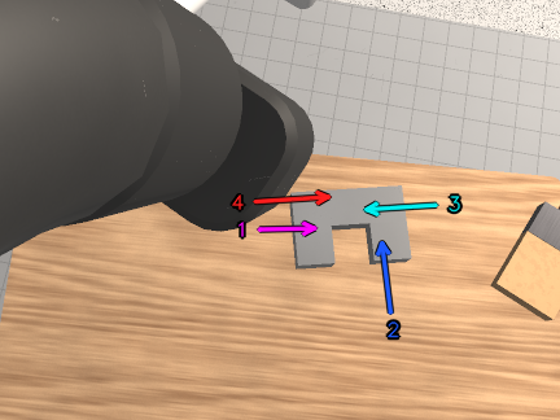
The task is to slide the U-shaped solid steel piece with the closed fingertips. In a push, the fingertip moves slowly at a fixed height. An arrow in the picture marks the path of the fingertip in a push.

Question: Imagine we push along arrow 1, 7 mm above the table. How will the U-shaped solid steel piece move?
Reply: It slides along with almost no turn.

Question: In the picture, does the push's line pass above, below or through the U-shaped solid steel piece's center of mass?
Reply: Through it

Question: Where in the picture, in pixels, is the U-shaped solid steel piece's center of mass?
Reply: (348, 223)

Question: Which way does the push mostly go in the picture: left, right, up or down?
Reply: right
